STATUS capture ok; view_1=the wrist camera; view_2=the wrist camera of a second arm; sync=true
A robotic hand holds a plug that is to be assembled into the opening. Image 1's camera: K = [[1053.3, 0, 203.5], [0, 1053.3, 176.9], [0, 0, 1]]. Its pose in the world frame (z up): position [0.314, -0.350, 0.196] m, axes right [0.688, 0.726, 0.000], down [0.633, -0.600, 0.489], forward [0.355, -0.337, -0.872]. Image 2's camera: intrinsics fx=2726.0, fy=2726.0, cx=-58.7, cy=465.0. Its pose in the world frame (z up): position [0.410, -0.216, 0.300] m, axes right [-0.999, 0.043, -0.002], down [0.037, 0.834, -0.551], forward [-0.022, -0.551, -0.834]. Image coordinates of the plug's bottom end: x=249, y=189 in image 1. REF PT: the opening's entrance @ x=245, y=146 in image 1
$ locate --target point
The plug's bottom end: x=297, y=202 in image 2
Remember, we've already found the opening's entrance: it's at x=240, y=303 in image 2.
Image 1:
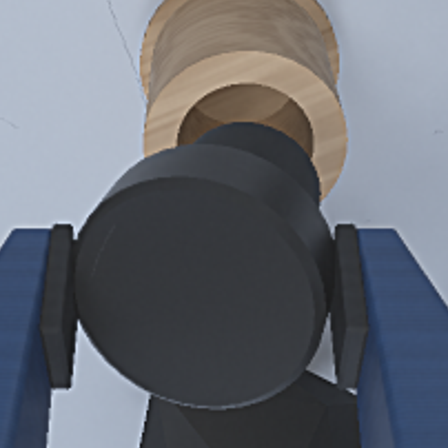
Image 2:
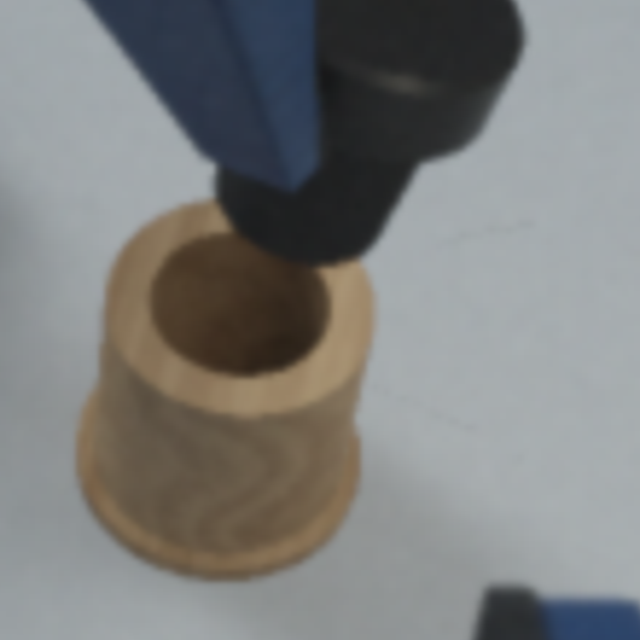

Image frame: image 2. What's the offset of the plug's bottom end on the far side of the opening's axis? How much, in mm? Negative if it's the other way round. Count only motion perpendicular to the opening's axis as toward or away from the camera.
-2.1

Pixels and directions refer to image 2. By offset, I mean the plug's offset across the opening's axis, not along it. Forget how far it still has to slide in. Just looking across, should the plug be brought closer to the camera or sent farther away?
farther away

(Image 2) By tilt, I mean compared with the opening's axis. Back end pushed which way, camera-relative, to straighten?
Toward the camera.

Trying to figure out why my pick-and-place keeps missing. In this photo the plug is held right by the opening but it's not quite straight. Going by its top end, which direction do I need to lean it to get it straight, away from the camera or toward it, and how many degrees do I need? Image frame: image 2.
Toward the camera, 10°
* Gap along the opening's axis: 21.1 mm
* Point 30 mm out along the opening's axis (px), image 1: x=253, y=260
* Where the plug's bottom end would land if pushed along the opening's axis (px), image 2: x=276, y=324

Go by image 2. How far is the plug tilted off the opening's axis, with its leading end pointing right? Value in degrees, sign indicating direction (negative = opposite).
-11

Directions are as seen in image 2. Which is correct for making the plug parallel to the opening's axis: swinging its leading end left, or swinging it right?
Right
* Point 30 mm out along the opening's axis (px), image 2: x=266, y=124
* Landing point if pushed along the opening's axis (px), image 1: x=243, y=116
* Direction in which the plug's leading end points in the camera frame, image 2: [-0.22, 0.64, 0.73]
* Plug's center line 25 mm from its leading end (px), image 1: x=199, y=286
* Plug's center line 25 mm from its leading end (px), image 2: x=380, y=17
